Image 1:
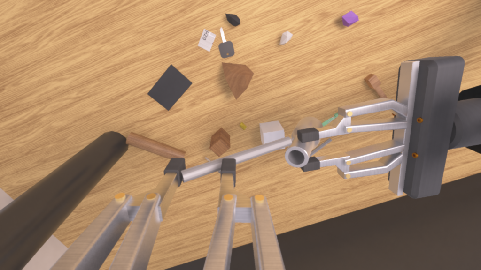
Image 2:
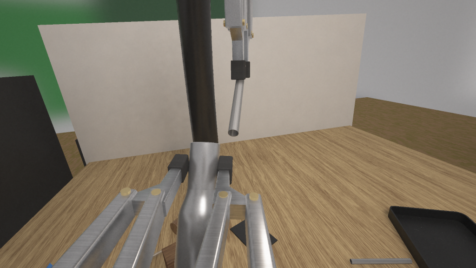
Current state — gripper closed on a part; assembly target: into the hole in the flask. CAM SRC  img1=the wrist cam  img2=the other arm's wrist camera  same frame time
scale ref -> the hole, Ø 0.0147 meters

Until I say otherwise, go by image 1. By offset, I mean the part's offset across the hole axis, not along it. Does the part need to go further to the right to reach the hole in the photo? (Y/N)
Y

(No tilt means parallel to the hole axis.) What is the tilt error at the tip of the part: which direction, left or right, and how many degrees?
Right, 30°

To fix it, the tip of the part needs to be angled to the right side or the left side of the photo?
It needs to be angled to the left side.

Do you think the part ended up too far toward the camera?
Yes

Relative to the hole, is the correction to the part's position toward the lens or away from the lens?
Away from the lens

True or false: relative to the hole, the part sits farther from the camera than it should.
False

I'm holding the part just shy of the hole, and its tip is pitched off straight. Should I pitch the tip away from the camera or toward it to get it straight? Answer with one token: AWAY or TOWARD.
AWAY

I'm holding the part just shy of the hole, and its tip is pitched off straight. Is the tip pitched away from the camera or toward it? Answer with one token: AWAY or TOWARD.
TOWARD

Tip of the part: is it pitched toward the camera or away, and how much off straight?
Toward, 13°
